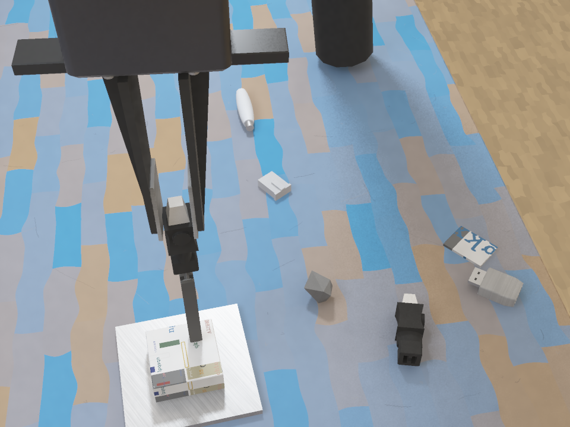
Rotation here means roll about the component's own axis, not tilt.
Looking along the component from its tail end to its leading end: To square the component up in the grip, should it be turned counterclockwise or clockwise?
Clockwise
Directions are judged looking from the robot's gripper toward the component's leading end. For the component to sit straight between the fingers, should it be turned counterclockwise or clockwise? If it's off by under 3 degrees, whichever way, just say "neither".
Clockwise
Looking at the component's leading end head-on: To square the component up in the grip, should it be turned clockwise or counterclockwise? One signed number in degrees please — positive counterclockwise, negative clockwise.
8.4
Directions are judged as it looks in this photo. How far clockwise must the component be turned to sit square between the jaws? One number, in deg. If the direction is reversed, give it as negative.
8.4
